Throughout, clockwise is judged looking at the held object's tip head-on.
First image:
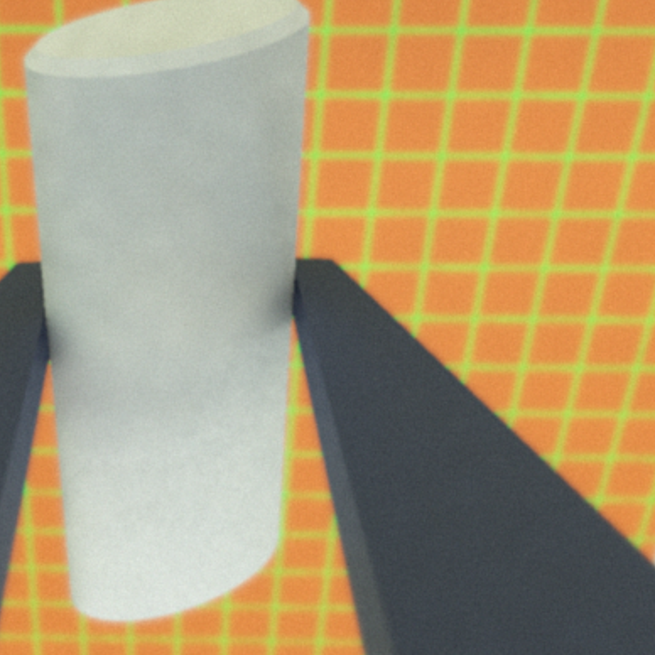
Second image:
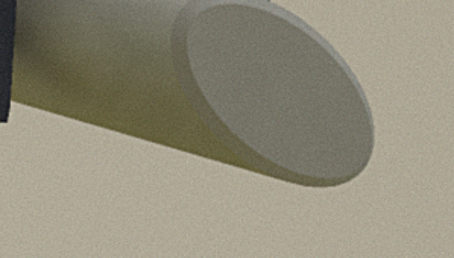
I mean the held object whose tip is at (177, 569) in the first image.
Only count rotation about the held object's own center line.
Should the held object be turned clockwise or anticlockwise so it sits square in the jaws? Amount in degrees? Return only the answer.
Anticlockwise, 29.8 degrees
